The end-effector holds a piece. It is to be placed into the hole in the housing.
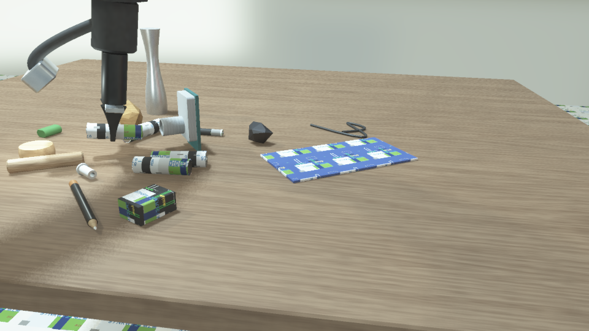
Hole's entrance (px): [161, 127]
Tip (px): [142, 132]
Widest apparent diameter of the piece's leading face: 15 px
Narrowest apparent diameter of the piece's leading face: 1 px
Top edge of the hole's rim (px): [160, 119]
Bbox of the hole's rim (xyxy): [159, 119, 163, 134]
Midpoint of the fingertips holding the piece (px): [112, 138]
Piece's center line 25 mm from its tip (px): [122, 132]
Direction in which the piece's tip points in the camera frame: [0.92, 0.01, 0.40]
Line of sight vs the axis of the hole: 78 deg
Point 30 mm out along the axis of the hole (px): [139, 129]
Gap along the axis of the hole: 26.6 mm
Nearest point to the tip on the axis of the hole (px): [142, 129]
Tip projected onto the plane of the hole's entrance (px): [161, 130]

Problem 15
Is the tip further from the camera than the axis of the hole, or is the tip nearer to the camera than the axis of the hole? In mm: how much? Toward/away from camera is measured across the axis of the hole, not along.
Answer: Can't tell exactly from this view: probably between 11.0 mm nearer and 16.0 mm further. A closer look or another angle would help.

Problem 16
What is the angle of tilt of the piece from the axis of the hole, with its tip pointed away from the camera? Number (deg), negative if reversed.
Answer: -4

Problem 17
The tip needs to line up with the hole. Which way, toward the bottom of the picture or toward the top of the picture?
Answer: Up

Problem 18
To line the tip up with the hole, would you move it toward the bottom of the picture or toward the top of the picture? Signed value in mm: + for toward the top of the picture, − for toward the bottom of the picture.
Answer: 4.1

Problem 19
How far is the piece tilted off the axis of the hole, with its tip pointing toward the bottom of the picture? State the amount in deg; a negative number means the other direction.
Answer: 9
